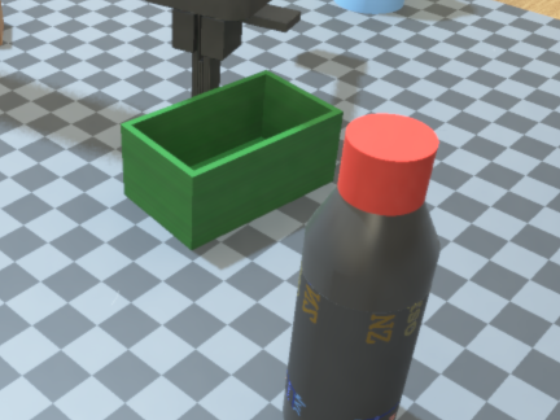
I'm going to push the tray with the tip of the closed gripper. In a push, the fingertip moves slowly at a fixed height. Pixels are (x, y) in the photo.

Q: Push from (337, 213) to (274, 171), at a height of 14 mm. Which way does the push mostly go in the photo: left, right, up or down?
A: left

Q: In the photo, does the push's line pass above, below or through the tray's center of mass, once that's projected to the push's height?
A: Above it

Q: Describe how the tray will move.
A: It slides, and turns counterclockwise by about 25° (seen from above).
